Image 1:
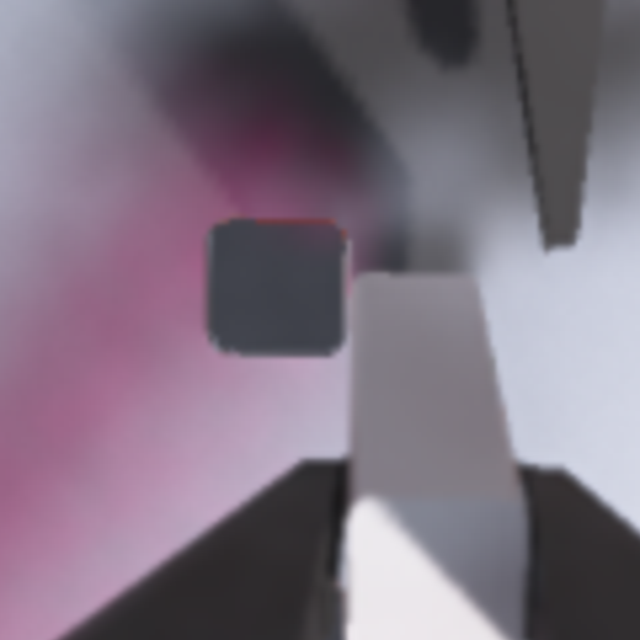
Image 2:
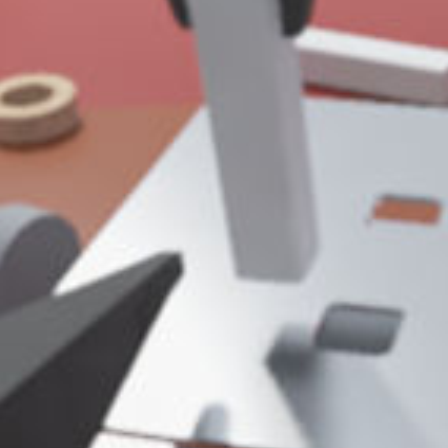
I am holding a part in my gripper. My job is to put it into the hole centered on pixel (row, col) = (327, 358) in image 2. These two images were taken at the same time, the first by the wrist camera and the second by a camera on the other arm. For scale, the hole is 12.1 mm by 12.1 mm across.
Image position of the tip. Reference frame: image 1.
x=414, y=336
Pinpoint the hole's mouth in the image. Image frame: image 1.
x=276, y=287
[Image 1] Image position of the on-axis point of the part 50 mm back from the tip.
x=433, y=540
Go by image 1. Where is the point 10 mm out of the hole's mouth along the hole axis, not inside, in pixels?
x=268, y=316
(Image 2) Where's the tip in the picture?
x=278, y=262
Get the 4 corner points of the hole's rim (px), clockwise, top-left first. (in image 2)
x=330, y=300, x=405, y=308, x=388, y=357, x=308, y=347
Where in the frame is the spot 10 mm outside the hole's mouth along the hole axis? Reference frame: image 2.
x=355, y=272
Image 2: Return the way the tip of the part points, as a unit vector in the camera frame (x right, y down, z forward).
[0.07, 0.85, 0.52]
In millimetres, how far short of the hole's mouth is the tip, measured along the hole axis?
9.1 mm
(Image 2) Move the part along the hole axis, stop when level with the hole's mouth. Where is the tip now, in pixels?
x=283, y=311
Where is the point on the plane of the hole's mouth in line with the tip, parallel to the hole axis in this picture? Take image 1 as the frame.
x=416, y=309
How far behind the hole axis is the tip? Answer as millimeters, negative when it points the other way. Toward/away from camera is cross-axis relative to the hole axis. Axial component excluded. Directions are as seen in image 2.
+5.6
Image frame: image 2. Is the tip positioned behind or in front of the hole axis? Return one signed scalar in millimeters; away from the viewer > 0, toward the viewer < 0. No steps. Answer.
+5.6
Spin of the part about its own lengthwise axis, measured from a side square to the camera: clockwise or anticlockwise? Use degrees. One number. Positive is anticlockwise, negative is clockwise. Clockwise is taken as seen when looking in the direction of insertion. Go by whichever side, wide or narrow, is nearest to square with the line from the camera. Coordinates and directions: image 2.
-23
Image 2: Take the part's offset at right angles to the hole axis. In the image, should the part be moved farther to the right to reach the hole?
Yes
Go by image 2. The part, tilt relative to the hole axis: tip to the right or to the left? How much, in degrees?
right, 2°
